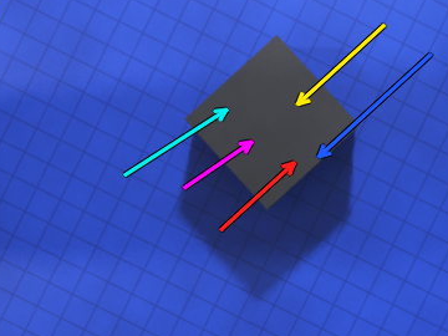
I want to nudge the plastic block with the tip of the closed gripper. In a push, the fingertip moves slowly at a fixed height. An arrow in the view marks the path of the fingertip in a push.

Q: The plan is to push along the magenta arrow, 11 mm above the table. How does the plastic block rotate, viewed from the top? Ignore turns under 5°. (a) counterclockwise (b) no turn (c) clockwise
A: b
